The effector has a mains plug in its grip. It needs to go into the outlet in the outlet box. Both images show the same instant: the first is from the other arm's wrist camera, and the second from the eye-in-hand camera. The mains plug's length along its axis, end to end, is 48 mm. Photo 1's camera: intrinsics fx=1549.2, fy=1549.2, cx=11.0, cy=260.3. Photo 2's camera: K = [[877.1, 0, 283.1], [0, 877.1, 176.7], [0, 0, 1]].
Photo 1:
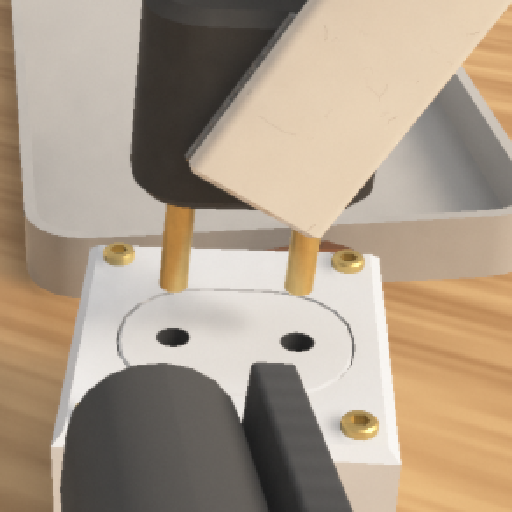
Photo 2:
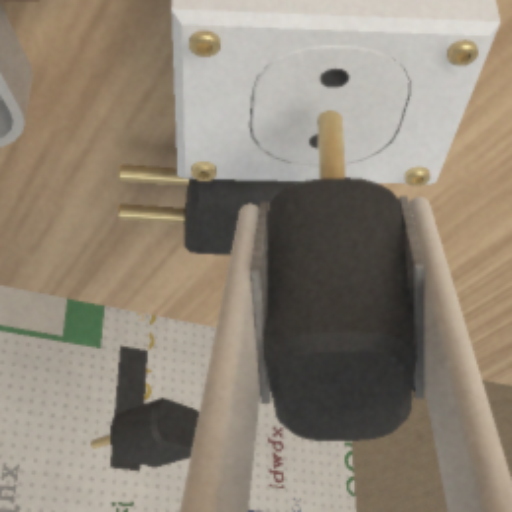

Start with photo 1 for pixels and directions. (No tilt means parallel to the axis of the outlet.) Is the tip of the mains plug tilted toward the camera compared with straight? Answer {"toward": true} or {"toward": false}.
{"toward": true}
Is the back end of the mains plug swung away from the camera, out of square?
Yes
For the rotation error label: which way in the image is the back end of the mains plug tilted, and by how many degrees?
Right, 4°
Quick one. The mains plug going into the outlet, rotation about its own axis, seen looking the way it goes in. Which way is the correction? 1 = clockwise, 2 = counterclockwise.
1
